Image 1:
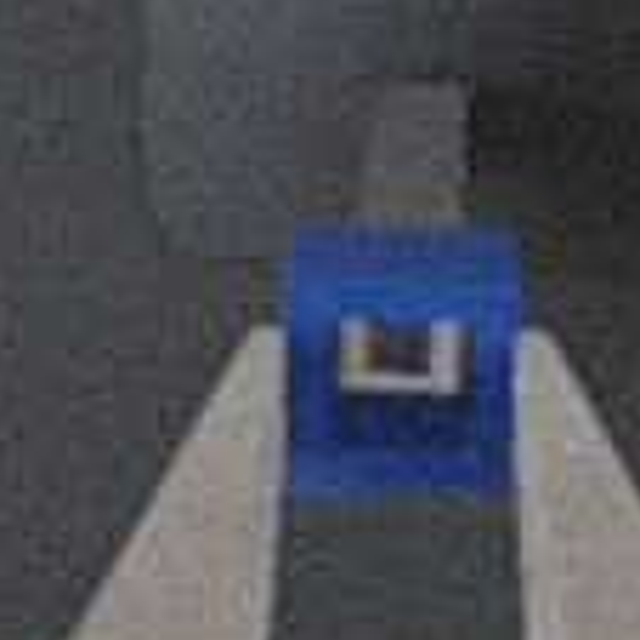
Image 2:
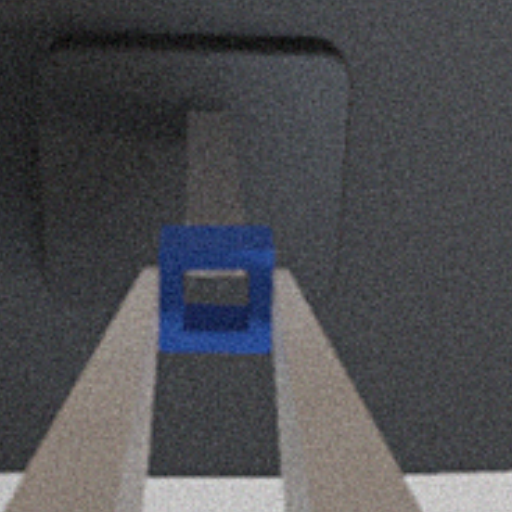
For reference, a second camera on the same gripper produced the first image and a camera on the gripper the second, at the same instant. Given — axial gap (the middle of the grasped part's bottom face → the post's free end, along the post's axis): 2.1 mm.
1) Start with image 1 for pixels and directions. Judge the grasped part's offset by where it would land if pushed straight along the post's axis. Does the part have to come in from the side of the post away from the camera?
No
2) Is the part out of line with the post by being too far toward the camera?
Yes
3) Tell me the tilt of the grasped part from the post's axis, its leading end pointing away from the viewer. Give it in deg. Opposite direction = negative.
-2.1
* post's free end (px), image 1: x=400, y=346
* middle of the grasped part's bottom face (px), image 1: x=400, y=329
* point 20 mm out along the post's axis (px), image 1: x=388, y=463
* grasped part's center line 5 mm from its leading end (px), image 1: x=400, y=359
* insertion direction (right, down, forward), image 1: [0.01, -0.31, 0.95]
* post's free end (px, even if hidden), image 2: x=216, y=255
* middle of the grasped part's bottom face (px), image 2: x=216, y=274
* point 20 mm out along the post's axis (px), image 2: x=220, y=321
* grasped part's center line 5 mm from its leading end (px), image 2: x=215, y=289
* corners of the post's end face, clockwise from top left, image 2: x=200, y=241, x=232, y=241, x=231, y=270, x=200, y=269
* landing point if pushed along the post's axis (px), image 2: x=215, y=268
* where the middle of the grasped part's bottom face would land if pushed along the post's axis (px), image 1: x=401, y=319
